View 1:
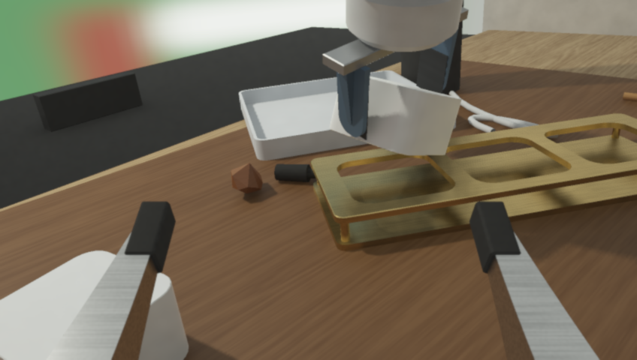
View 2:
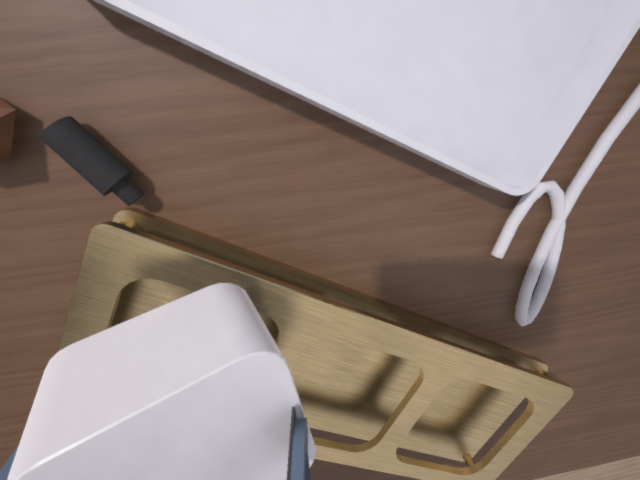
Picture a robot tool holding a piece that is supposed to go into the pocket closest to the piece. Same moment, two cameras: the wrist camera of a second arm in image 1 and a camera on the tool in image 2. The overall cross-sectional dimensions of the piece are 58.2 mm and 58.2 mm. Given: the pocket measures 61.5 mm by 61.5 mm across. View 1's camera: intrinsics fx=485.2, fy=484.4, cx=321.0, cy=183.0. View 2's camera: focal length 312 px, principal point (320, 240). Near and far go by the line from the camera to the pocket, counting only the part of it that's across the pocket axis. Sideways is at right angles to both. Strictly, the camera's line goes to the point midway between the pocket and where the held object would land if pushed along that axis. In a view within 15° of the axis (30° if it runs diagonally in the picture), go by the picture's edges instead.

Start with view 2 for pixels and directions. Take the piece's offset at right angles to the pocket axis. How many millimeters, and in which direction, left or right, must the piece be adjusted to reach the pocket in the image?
1 mm, left
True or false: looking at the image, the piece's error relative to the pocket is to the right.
True
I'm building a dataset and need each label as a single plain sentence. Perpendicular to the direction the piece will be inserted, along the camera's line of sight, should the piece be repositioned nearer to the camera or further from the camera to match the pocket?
It should be repositioned further from the camera.
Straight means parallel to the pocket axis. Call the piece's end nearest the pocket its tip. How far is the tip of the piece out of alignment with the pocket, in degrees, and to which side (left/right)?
20 degrees, left
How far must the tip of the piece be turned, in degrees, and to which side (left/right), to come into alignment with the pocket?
20 degrees, right
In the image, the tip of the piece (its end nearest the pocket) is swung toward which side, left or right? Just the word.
left
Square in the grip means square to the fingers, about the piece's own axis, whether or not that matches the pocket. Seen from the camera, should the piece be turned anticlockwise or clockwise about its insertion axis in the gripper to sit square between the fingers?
Clockwise
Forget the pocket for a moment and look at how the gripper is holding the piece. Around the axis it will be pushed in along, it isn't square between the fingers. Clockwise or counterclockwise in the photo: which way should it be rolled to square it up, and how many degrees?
clockwise, 10 degrees
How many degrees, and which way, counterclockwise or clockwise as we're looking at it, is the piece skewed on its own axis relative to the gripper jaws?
10 degrees counterclockwise
